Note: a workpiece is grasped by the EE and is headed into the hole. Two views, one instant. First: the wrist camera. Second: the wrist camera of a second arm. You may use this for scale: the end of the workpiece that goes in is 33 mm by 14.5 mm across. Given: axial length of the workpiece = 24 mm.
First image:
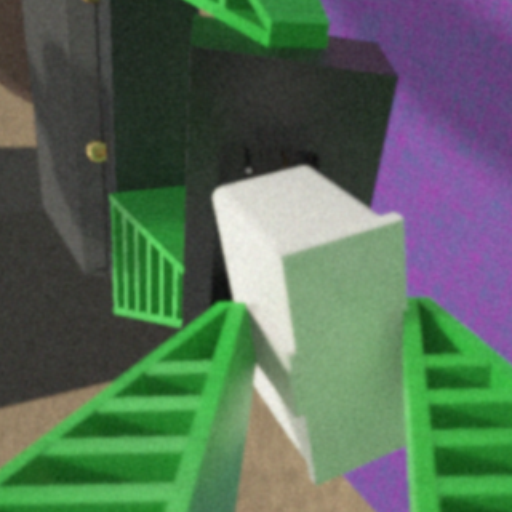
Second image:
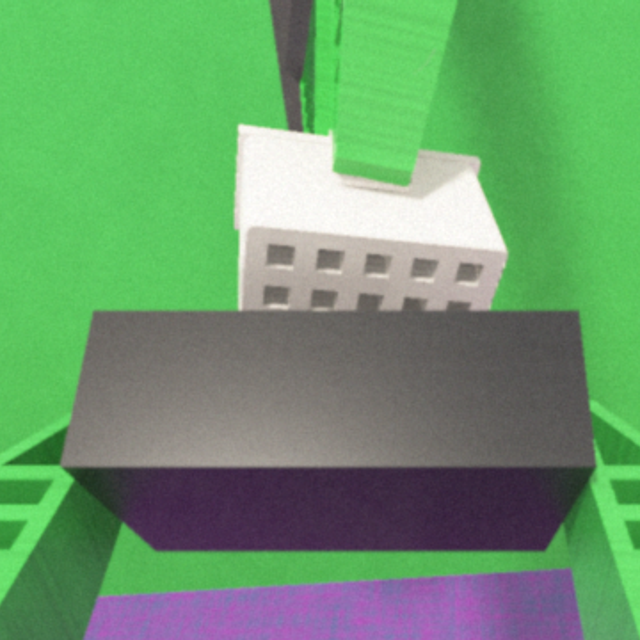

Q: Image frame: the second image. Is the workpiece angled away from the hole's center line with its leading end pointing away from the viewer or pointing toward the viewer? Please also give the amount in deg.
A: 19° toward
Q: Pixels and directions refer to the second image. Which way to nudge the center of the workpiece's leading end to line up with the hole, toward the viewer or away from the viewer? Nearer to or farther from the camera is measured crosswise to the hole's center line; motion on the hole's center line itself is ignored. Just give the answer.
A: Toward
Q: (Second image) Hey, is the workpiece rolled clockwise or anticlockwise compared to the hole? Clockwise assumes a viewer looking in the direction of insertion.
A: Anticlockwise
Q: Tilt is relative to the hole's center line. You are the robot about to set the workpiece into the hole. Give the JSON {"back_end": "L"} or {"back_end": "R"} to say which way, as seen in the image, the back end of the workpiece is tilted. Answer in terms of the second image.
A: {"back_end": "L"}
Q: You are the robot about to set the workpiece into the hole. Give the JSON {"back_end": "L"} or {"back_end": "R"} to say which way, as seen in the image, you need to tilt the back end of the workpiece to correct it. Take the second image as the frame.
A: {"back_end": "R"}
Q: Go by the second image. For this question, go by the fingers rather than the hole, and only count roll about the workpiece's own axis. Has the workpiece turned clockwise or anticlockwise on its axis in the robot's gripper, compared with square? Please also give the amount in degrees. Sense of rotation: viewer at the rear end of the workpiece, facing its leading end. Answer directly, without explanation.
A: 2° anticlockwise
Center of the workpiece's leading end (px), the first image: (279, 281)
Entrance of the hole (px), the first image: (261, 244)
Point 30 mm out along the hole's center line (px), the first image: (271, 362)
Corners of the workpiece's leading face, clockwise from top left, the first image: (210, 188), (311, 163), (333, 354), (251, 385)
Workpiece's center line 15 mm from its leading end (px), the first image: (323, 329)
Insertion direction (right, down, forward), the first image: [-0.17, -0.61, 0.77]
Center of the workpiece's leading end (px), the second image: (373, 285)
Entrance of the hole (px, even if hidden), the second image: (384, 368)
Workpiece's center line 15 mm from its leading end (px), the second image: (361, 222)
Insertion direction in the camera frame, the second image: [0.00, 0.91, -0.42]
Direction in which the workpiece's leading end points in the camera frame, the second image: [0.15, 0.72, -0.68]
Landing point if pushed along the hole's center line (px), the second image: (371, 376)
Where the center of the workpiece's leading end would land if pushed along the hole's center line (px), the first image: (274, 237)
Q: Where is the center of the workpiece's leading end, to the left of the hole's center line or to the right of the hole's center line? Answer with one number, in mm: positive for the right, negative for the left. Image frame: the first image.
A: 2.2
